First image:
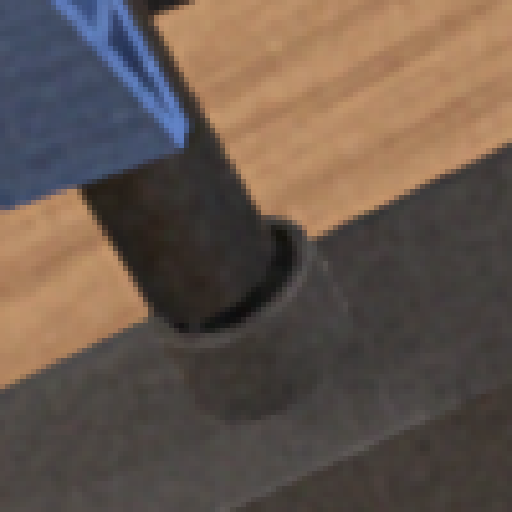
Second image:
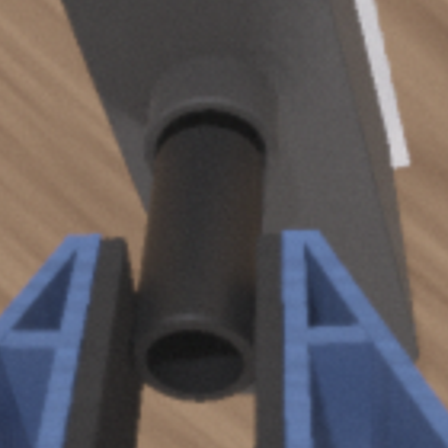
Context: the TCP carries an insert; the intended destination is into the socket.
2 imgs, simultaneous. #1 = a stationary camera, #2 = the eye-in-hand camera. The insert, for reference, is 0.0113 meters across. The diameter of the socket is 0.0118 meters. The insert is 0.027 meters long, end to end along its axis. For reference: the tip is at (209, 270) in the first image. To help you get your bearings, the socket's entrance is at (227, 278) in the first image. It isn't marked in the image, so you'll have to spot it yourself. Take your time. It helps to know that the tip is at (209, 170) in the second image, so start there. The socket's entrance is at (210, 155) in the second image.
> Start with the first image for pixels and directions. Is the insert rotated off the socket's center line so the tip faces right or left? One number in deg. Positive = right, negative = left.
0.0
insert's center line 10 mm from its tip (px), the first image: (153, 173)
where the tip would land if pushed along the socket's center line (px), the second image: (209, 163)
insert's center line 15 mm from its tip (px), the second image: (201, 269)
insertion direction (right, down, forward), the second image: [-0.06, -0.49, 0.87]
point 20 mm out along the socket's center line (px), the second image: (200, 290)
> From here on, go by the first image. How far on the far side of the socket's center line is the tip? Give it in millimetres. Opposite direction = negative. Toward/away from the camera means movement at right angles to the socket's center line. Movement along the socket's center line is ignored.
0.6
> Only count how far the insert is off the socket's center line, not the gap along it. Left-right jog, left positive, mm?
-0.9 mm
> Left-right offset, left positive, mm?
0.9 mm
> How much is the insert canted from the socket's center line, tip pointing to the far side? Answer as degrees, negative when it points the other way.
0.0
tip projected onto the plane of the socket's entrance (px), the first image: (216, 280)
